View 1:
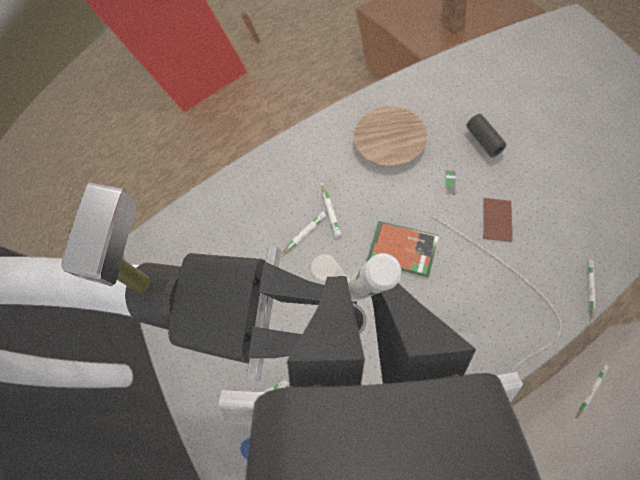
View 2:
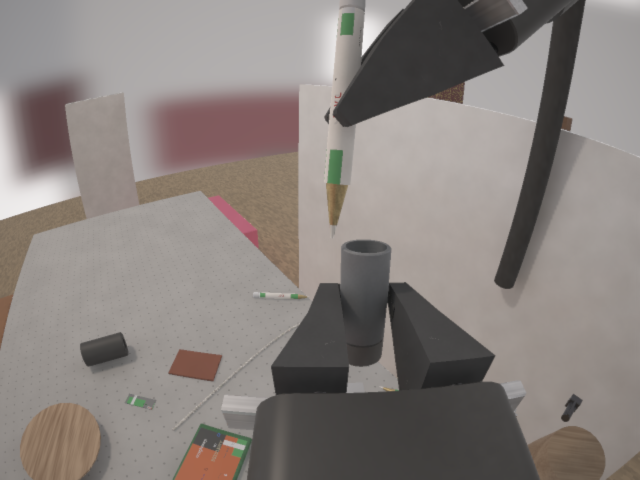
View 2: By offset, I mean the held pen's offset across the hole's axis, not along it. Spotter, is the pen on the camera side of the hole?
Yes

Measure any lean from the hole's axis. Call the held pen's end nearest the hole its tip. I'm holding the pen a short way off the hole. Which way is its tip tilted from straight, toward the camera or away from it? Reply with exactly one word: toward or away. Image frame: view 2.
toward

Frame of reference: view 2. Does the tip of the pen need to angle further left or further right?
Further right

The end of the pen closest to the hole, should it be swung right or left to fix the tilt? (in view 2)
It should be swung right.

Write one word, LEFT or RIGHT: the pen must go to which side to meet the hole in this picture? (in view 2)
RIGHT

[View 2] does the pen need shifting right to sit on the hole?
yes

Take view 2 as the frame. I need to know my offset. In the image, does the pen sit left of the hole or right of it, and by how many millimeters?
Left of it, 12.4 mm
